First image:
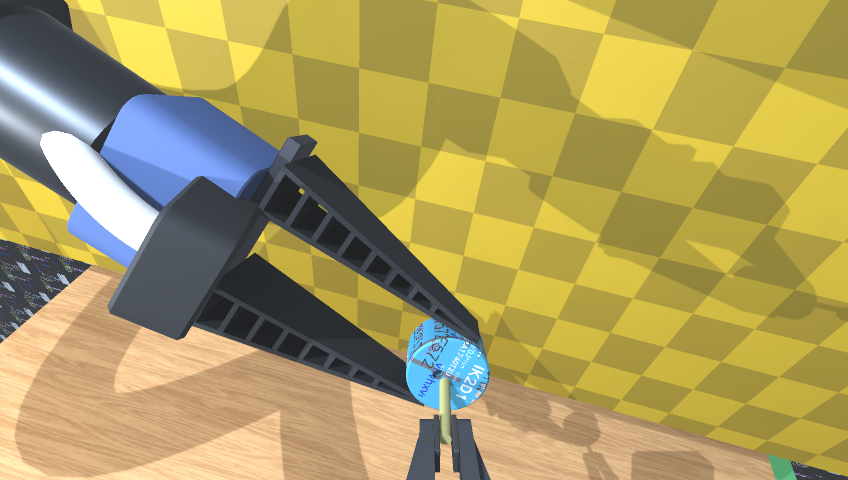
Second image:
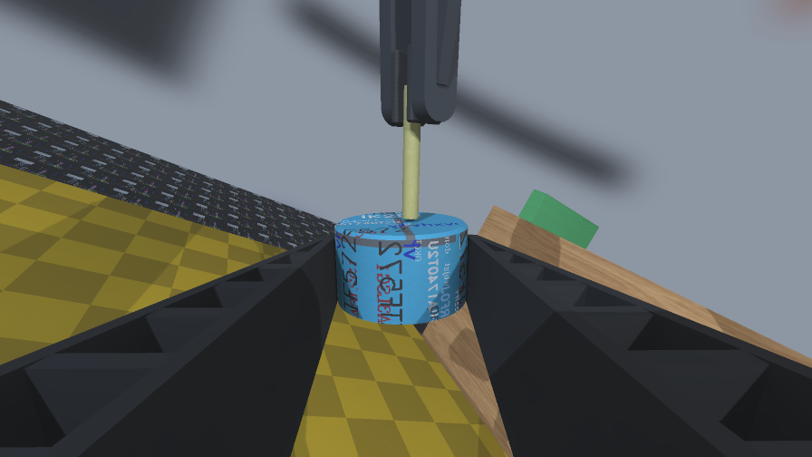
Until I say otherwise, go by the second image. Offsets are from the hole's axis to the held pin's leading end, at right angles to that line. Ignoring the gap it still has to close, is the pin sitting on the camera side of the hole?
No
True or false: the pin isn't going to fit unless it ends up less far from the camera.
True
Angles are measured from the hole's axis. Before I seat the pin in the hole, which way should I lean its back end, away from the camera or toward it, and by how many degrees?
Away from the camera, by 1.9 degrees.
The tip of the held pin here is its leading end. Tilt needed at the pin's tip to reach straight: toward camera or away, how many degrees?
Toward, 1.9°
